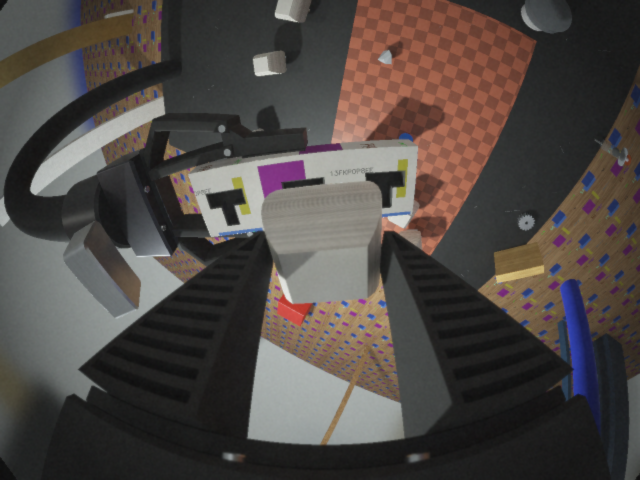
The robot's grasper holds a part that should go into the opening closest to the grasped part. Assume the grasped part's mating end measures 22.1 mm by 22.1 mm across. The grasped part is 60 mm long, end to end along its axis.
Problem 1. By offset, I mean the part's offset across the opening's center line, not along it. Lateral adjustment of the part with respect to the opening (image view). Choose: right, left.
Left
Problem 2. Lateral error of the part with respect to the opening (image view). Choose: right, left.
Right
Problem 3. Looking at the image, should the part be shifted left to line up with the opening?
Yes
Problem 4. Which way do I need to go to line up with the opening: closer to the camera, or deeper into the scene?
Deeper into the scene.
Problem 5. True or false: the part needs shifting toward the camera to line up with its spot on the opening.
False
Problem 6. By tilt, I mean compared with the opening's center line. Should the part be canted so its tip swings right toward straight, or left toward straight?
Left
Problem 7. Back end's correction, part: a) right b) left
a
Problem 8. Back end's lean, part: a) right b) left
b
